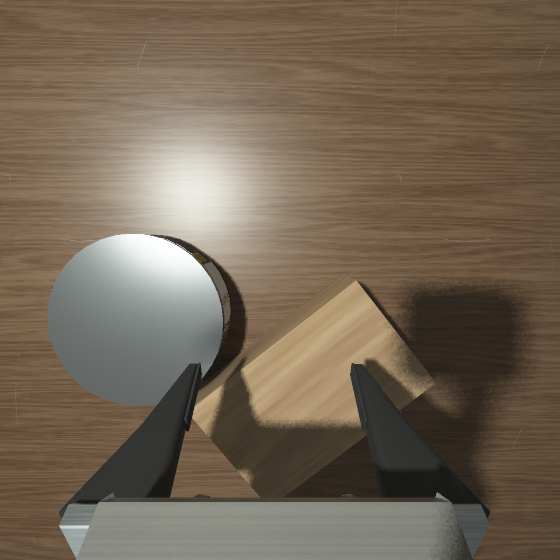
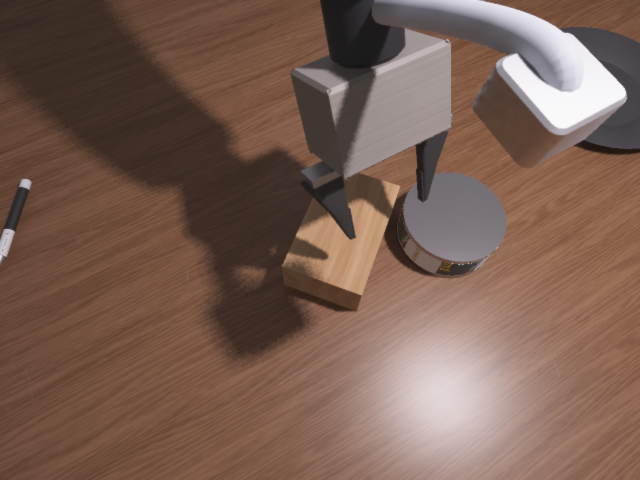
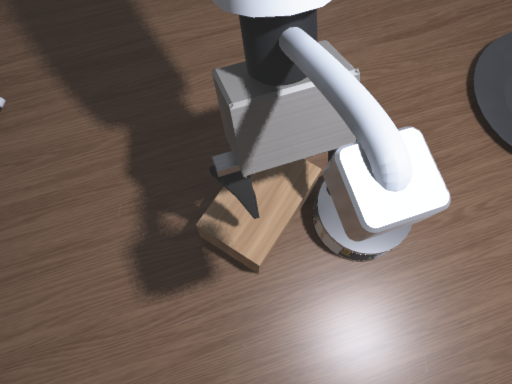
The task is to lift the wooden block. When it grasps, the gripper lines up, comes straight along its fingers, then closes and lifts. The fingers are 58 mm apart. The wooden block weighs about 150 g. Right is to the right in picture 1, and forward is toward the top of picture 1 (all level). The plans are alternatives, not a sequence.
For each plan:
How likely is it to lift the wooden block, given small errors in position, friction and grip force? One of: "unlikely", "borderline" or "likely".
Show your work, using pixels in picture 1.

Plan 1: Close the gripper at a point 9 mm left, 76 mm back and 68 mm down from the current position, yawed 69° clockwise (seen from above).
Open fingertips: [242, 412] and [277, 500]
Their height above the table: 6 mm
Way in: a finger hits the wooden block at [213, 439].
Answer: unlikely

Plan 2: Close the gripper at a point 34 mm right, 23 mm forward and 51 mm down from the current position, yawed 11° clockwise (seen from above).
Open fingertips: [287, 280] and [398, 301]
Their height above the table: 24 mm
Way in: clear.
The fingers overlap it by 17 mm from their tips.
They meet a corner or a slope.
That's too steep for friction to hold.
Answer: unlikely
